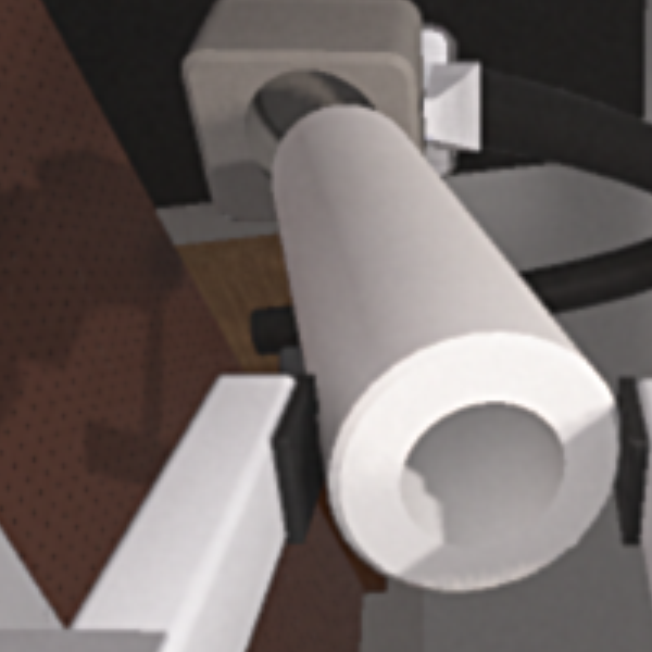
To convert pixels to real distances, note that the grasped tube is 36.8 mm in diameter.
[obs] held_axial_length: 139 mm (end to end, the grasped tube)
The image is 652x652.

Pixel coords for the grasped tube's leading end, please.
(348, 183)

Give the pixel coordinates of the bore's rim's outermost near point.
(328, 73)

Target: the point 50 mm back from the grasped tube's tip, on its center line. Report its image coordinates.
(378, 246)

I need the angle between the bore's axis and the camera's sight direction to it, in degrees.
28.4 degrees

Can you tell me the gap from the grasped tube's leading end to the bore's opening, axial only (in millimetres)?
26 mm

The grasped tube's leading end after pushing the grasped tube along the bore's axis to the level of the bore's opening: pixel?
(357, 132)

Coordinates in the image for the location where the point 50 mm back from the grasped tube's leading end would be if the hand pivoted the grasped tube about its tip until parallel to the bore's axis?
(327, 305)

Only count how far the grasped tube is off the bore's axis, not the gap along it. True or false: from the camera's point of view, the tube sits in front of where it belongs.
True

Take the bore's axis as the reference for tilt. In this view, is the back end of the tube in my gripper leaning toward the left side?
No

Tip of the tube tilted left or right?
Left

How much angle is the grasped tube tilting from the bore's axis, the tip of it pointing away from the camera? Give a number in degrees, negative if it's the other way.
18.0
